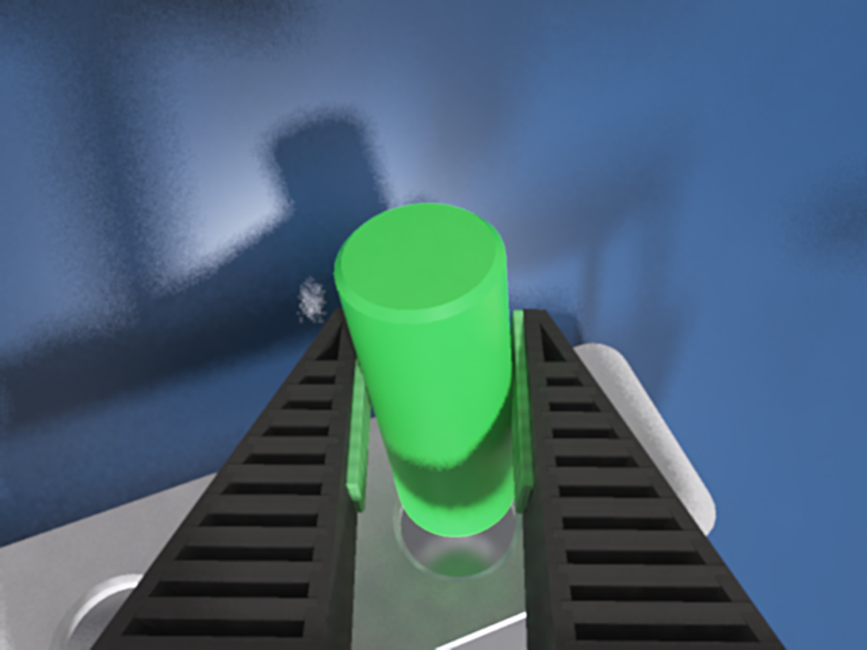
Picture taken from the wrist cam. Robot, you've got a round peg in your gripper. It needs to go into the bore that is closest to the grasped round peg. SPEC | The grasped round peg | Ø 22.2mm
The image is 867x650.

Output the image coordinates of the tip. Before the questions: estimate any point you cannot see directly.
(457, 483)
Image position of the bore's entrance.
(457, 515)
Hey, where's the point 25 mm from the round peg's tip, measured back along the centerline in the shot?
(444, 406)
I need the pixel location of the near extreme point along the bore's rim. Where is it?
(459, 575)
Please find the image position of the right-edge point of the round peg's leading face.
(510, 480)
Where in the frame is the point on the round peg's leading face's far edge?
(456, 438)
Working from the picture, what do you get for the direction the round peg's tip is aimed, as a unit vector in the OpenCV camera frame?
[0.11, 0.66, 0.74]
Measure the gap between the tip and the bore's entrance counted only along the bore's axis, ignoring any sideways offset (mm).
11
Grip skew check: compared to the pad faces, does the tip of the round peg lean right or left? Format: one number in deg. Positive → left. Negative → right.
-6
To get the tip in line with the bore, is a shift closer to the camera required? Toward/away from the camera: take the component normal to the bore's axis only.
Yes
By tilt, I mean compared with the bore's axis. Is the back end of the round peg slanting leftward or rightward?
It slants leftward.
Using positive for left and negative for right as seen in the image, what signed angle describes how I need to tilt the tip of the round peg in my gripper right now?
4°
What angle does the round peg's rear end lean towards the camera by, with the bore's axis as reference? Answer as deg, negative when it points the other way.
-7
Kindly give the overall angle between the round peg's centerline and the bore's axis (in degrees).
8
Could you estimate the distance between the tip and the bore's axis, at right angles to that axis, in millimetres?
2
